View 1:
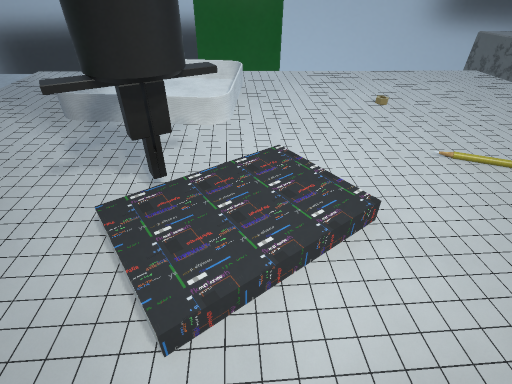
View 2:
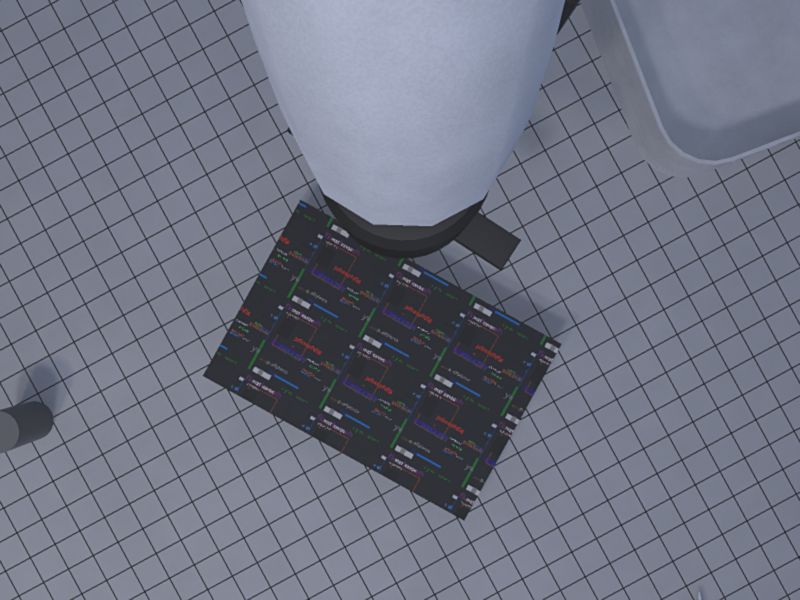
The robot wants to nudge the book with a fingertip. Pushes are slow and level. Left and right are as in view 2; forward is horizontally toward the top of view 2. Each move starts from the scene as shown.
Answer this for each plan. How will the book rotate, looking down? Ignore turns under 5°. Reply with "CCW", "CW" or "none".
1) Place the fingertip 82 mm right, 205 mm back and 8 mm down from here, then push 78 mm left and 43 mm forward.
CW
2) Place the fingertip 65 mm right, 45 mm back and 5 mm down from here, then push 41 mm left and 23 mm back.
none
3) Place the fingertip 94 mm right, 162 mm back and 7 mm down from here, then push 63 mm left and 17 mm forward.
CW
